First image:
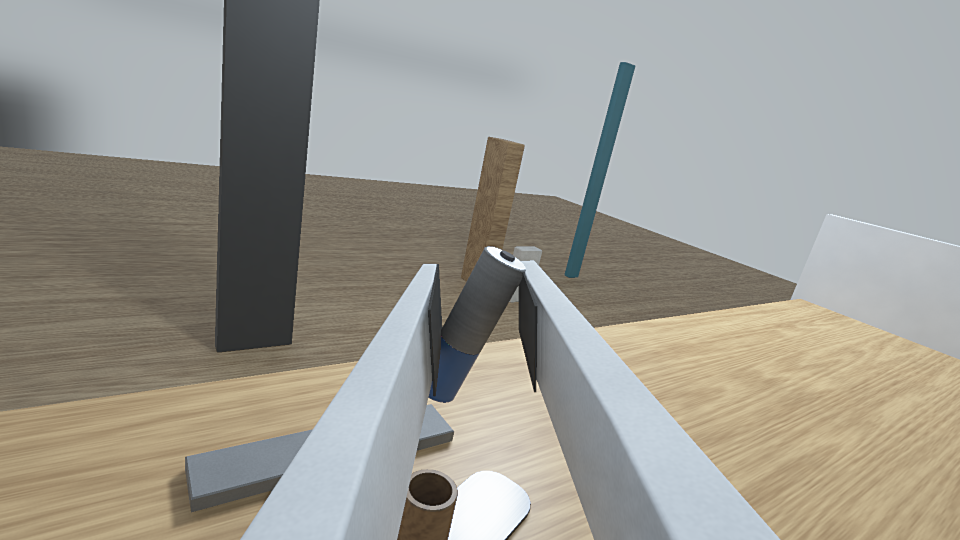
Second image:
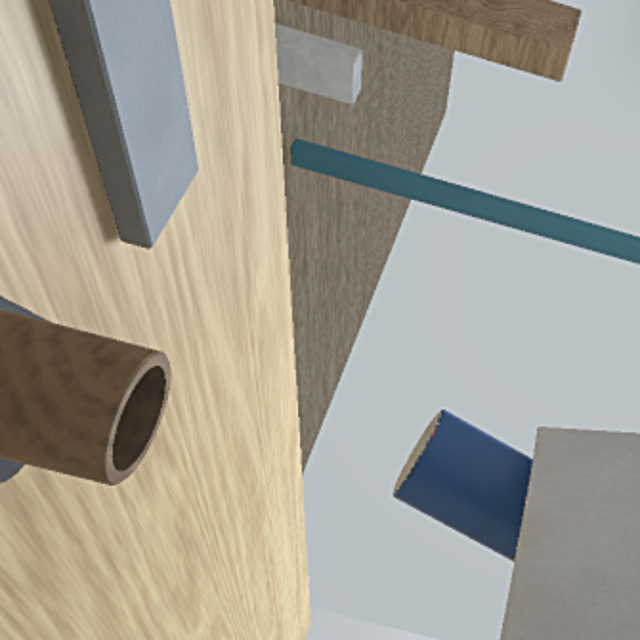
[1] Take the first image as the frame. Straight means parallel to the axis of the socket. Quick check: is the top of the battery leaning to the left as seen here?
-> No.

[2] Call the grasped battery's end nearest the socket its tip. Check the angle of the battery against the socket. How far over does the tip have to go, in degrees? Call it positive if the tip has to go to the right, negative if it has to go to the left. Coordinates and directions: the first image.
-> +16°

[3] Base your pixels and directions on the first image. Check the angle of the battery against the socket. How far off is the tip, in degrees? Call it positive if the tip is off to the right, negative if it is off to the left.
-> -16°

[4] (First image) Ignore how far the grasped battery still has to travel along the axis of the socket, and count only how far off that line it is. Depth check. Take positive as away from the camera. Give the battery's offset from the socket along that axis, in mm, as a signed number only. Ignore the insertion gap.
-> +1.5

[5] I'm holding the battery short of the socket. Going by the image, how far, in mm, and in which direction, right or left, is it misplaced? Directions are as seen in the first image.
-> 5.1 mm, left

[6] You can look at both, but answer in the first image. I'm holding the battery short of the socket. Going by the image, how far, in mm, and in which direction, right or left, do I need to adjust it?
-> 5.1 mm, right

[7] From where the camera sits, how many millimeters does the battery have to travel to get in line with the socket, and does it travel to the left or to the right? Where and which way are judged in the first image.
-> 5.1 mm, to the right
